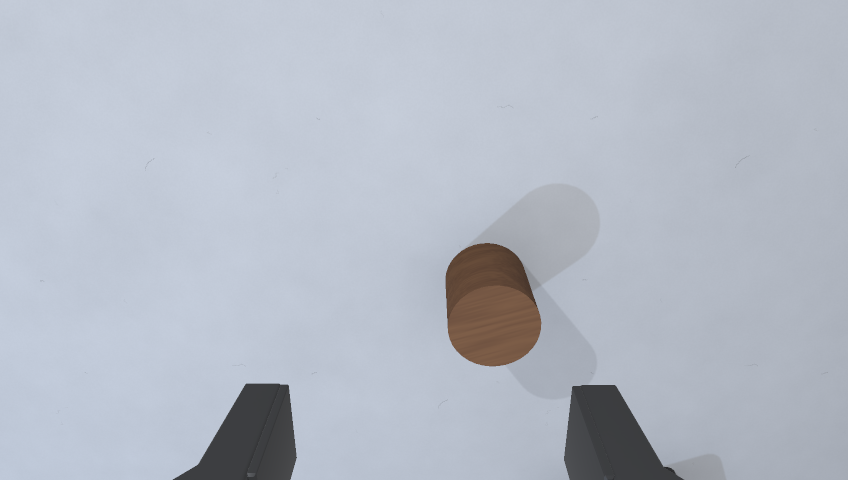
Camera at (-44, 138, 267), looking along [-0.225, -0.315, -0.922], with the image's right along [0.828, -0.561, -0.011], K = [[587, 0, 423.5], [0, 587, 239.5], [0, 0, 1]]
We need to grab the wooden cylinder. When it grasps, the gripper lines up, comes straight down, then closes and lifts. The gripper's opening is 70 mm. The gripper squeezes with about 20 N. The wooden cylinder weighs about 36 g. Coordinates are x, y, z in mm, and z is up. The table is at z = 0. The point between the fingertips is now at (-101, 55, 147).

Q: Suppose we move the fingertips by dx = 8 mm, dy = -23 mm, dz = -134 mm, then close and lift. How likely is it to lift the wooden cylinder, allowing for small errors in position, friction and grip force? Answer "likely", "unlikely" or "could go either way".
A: could go either way

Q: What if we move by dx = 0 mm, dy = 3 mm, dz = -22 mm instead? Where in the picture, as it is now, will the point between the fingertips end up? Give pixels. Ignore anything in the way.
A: (424, 364)

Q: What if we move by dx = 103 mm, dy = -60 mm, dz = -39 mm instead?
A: (814, 320)

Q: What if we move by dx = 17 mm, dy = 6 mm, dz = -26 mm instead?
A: (469, 321)

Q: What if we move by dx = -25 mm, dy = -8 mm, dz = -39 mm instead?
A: (382, 392)

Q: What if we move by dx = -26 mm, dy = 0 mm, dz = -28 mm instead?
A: (359, 398)

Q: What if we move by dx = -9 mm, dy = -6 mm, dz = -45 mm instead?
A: (418, 353)

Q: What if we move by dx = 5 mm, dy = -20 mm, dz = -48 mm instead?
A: (473, 359)
